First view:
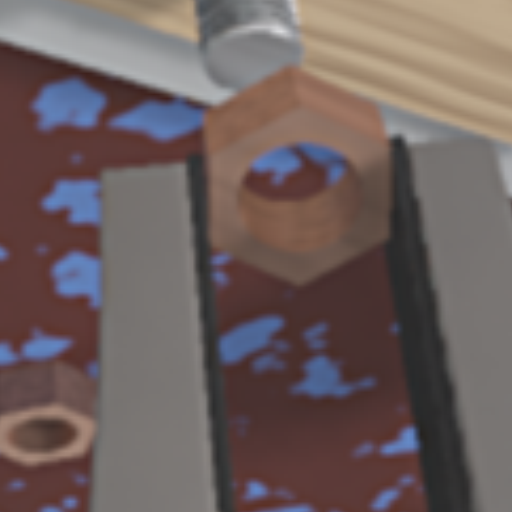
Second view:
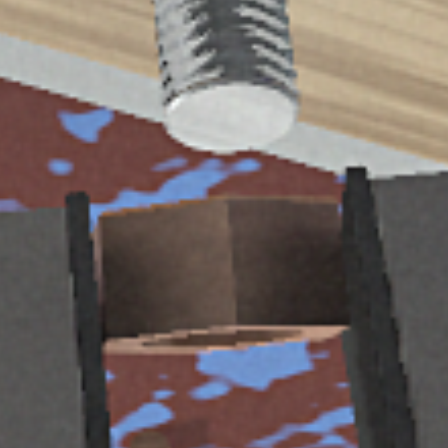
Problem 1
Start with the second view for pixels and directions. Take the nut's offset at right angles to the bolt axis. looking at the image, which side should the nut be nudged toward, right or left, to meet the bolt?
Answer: right
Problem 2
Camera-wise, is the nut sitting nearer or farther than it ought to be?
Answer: nearer
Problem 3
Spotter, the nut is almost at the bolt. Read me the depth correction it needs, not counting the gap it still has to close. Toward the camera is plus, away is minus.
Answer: -2.2 mm
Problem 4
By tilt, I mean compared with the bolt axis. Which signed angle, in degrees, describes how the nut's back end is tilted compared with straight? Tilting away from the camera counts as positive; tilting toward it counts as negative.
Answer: +22°
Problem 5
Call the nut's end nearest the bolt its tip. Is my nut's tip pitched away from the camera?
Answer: No.
